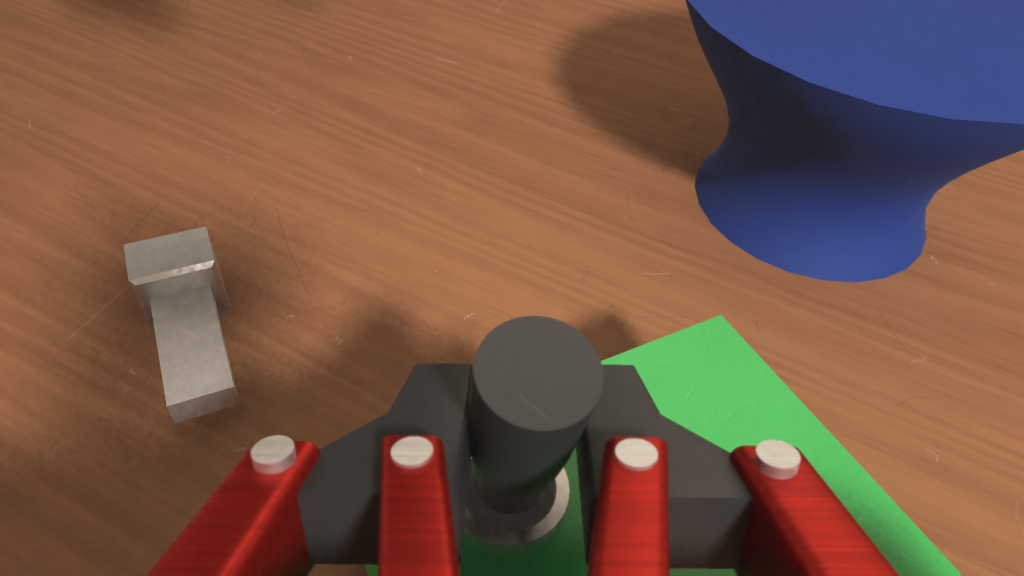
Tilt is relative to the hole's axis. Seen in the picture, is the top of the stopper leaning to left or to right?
right

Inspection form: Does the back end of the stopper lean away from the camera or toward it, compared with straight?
The back end leans 8° toward the camera.
